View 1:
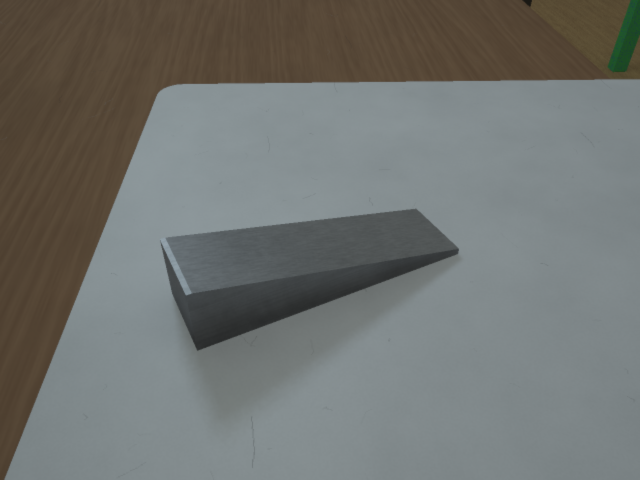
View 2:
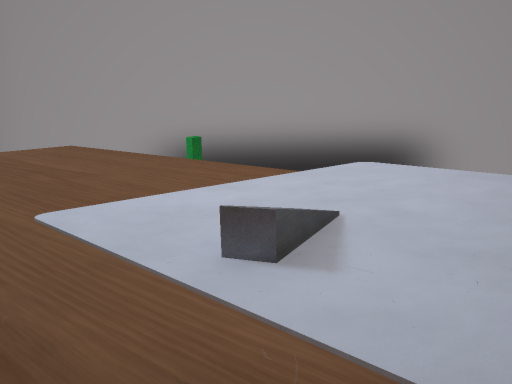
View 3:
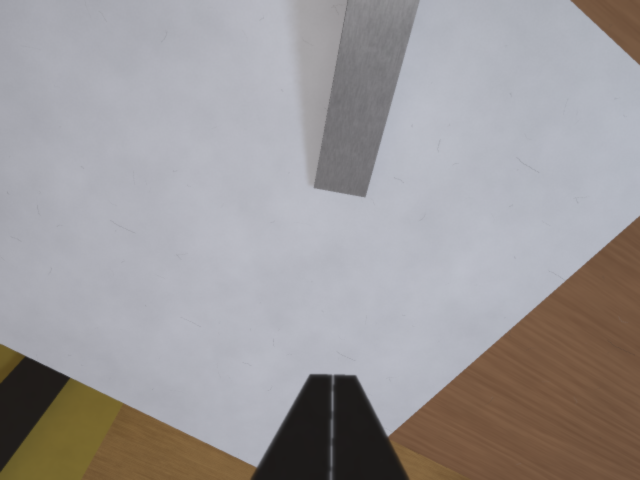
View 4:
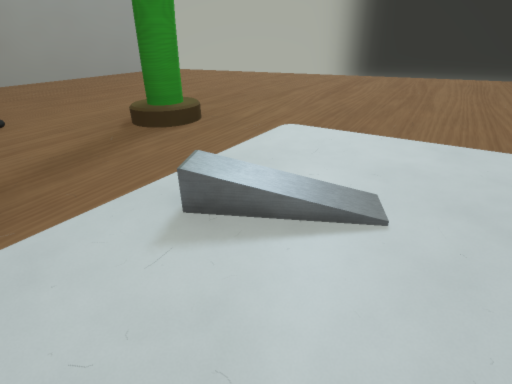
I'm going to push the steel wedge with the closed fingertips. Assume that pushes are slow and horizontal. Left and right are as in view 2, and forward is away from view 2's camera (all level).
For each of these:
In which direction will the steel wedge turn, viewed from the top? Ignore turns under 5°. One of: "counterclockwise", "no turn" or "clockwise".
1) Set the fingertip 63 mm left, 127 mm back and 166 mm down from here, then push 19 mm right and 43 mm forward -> no turn
